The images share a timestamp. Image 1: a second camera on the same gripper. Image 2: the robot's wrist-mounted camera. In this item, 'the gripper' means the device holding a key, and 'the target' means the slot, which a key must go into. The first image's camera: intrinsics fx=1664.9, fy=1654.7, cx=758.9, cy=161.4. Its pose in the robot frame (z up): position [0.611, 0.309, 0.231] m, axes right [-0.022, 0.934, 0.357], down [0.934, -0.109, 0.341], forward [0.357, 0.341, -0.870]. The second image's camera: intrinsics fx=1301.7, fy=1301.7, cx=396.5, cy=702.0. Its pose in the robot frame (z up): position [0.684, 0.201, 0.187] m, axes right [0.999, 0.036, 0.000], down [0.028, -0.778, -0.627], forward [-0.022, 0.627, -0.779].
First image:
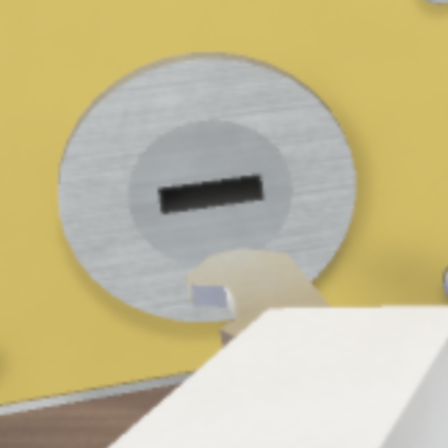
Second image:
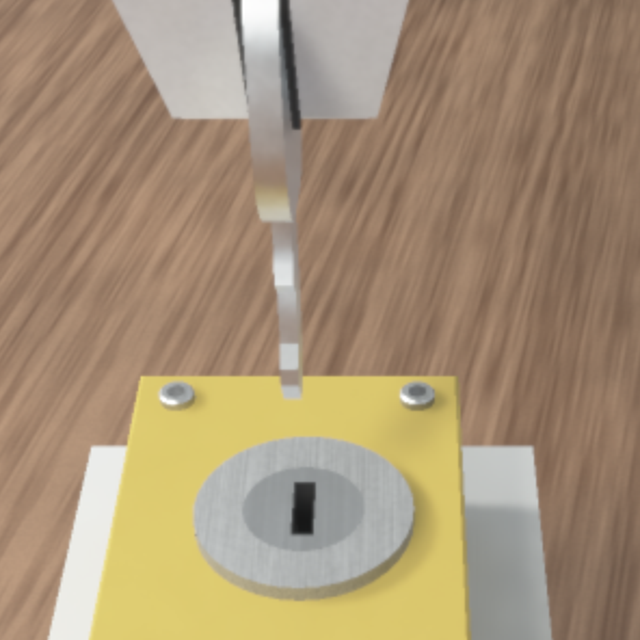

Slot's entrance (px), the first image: (211, 193)
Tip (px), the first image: (227, 261)
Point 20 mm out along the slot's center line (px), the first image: (229, 282)
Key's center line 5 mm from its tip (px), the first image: (244, 284)
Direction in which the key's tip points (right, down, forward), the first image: [-0.52, -0.31, 0.80]
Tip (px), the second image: (293, 393)
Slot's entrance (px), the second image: (303, 508)
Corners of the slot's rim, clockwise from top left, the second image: (294, 482), (316, 482), (313, 535), (290, 535)
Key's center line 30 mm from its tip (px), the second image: (277, 95)
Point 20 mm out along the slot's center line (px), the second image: (292, 365)
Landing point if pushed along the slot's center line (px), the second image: (302, 507)
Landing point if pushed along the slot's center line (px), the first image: (213, 191)
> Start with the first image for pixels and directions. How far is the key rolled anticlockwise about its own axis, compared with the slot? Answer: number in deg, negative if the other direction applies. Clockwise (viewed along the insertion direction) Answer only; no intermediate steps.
0
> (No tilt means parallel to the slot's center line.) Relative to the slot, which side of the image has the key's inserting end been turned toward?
Left
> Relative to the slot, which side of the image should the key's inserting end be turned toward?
Right
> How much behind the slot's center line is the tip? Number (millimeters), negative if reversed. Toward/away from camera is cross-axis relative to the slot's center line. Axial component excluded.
-0.2
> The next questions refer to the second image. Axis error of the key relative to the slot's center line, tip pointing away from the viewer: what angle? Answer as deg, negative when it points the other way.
-10
